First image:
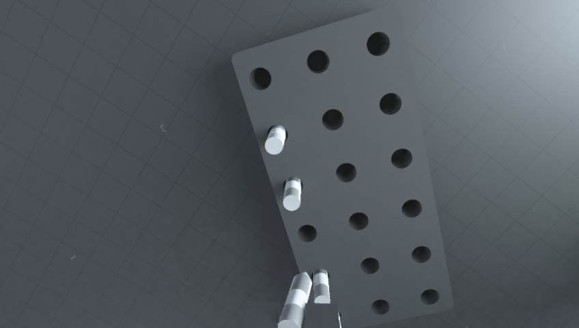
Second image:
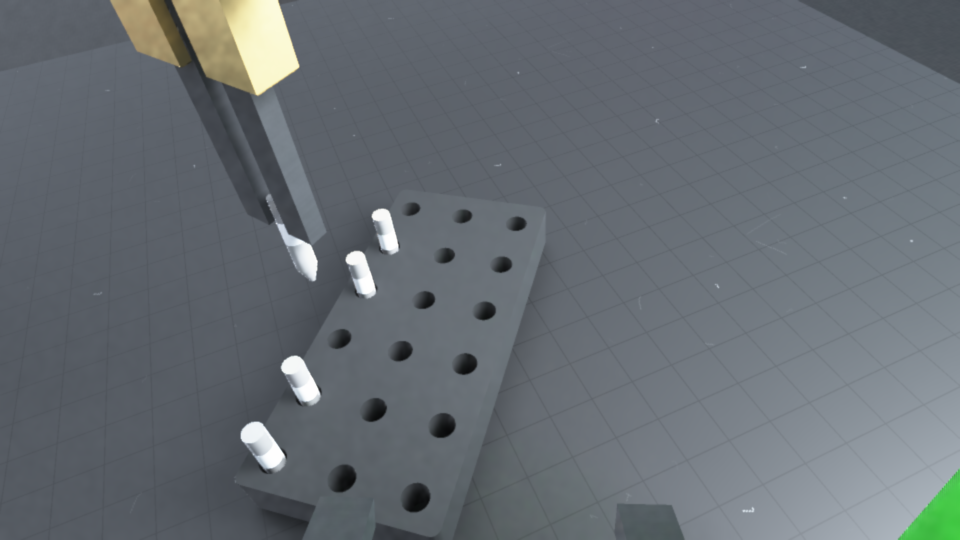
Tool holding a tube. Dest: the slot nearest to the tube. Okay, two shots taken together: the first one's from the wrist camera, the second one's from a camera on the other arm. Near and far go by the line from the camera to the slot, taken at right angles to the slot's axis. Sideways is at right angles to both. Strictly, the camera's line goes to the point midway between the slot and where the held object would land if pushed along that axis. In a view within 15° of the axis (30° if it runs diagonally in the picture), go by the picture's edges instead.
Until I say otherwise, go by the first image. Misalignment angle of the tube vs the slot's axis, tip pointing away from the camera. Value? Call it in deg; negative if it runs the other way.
+6
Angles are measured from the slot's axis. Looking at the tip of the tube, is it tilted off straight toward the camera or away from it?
Away
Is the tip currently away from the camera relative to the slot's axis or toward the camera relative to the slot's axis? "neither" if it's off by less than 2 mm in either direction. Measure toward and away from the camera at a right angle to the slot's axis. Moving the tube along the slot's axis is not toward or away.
neither
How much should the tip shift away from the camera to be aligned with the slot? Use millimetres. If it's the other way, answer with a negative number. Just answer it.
+0.3
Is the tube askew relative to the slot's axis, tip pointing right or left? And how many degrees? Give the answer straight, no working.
right, 9°
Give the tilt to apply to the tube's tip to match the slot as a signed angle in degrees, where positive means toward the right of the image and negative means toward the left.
-9°
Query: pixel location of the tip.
(304, 273)
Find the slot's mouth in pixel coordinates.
(307, 233)
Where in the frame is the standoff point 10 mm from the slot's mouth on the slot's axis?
(307, 241)
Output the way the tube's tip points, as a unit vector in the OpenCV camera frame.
[0.19, -0.21, 0.96]
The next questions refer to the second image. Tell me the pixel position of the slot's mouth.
(339, 338)
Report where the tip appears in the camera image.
(312, 279)
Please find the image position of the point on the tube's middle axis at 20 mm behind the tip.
(298, 245)
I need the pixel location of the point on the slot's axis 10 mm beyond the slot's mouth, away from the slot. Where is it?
(334, 326)
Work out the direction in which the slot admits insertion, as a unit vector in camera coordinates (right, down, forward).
[0.07, 0.69, 0.72]
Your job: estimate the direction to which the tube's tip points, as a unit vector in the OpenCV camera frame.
[0.15, 0.79, 0.60]
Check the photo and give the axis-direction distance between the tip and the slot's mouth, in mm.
44.5 mm
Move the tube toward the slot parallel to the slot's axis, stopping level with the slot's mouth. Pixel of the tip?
(337, 337)
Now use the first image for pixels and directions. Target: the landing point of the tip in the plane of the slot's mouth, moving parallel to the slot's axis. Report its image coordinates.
(304, 233)
